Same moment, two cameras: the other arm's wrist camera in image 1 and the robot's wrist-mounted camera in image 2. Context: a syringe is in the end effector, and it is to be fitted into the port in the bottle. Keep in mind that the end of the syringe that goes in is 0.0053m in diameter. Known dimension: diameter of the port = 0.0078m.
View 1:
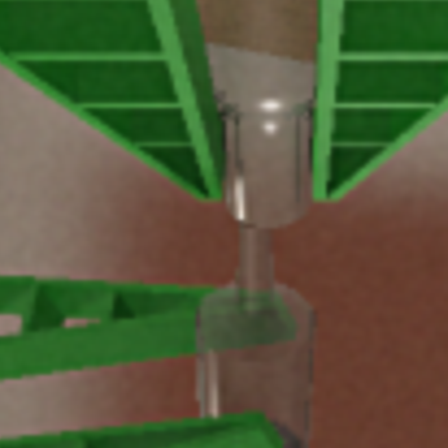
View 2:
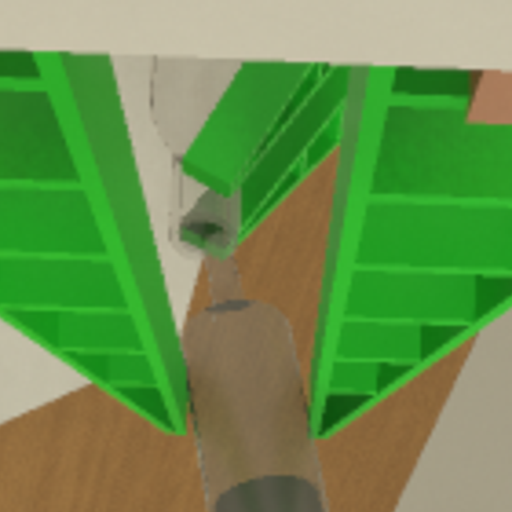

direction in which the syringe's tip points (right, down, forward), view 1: [0.03, -0.63, -0.78]
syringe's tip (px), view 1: [255, 218]
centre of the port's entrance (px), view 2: [203, 238]

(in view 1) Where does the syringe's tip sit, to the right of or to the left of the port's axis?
left

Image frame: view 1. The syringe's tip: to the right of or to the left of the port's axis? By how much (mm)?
1.9 mm left
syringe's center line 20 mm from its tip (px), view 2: [236, 344]
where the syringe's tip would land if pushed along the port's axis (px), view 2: [217, 231]
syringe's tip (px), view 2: [217, 242]
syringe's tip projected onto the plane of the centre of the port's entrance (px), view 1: [255, 208]
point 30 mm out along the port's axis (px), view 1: [273, 328]
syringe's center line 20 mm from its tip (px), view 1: [255, 326]
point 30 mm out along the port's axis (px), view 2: [197, 395]

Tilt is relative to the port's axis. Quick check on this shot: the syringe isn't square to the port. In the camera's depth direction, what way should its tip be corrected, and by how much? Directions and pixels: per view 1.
Toward the camera, 10°

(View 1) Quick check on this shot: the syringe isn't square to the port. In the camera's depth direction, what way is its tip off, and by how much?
Away from the camera, 10°

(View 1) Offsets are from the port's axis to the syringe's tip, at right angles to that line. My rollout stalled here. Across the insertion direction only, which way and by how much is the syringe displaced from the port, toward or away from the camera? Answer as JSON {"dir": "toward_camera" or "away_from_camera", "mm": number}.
{"dir": "toward_camera", "mm": 2.1}

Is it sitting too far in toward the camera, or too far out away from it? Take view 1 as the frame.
Too far in toward the camera
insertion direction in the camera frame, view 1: [0.00, -0.49, -0.87]
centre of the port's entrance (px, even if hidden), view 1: [269, 195]
